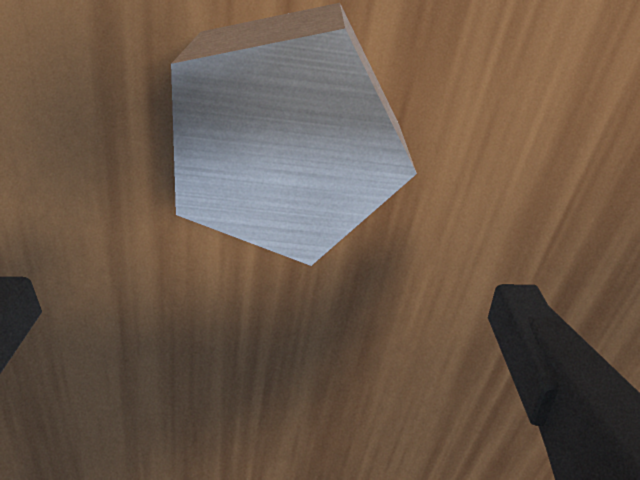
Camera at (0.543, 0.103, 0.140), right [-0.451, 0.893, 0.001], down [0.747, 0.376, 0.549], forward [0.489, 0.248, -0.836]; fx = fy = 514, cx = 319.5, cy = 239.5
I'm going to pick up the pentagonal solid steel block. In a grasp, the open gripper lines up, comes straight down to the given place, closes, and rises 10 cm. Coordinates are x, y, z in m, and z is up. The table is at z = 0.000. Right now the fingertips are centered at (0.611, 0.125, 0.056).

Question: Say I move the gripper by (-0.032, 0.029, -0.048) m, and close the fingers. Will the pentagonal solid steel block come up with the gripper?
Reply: No.

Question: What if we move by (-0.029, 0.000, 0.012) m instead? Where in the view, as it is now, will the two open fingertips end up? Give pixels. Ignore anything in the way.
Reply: (37, 217) and (617, 227)

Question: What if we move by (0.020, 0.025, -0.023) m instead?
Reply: (153, 321) and (495, 326)

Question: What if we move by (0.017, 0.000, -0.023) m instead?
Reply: (66, 283) and (427, 288)
